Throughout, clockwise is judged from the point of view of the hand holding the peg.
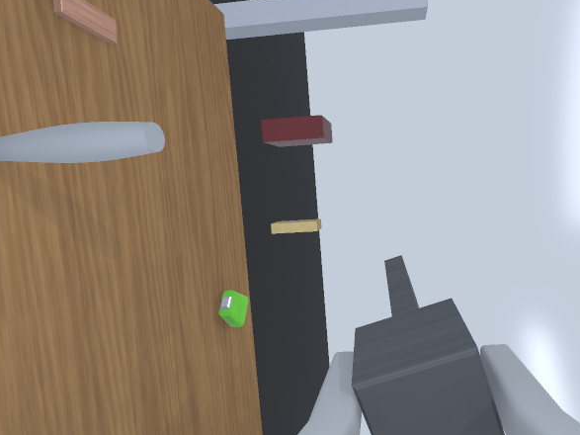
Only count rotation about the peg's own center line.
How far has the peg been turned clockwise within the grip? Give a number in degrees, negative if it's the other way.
-15

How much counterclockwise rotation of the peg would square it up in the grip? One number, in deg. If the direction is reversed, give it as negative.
-15
